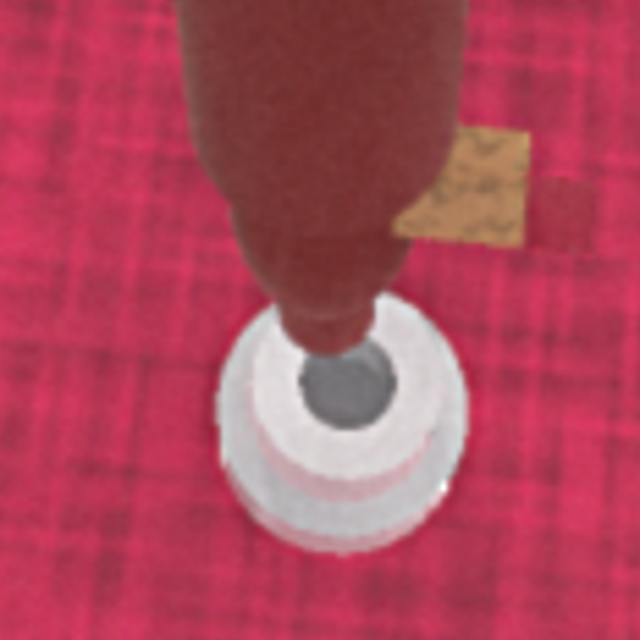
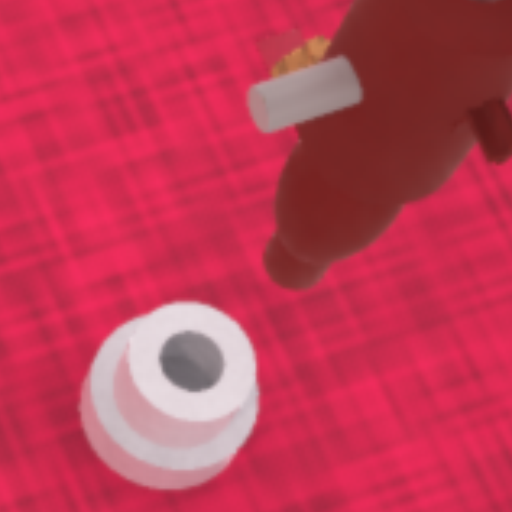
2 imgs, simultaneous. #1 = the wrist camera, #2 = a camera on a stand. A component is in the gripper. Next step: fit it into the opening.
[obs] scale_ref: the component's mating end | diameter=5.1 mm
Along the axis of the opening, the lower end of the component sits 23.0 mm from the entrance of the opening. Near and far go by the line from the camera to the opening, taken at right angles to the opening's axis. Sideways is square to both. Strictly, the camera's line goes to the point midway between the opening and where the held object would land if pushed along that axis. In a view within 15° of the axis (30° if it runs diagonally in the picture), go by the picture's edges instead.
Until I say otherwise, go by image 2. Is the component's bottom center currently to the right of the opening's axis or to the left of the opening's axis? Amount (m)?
0.0029 m right

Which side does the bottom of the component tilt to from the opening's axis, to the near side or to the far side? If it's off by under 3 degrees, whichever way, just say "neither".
far side

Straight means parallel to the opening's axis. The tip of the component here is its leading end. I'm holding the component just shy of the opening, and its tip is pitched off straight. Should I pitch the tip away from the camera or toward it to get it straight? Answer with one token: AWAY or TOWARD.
TOWARD

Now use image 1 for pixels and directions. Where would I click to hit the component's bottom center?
[326, 309]

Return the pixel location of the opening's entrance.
[347, 381]

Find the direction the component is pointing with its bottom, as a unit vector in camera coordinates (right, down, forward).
[0.01, 0.54, 0.84]

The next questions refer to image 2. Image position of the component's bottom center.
[293, 261]

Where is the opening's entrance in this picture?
[192, 361]

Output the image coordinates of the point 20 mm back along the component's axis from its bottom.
[358, 162]

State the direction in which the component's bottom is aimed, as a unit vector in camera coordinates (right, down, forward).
[-0.03, 0.32, 0.95]

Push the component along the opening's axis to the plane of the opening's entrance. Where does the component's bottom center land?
[223, 372]

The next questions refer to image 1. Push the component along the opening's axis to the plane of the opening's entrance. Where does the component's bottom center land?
[311, 414]
